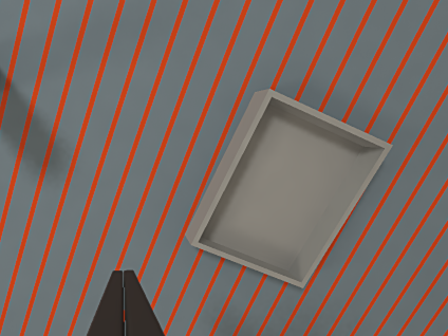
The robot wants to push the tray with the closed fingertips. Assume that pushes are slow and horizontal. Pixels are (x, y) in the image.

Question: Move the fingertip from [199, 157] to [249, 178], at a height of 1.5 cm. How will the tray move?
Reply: It slides along with almost no turn.
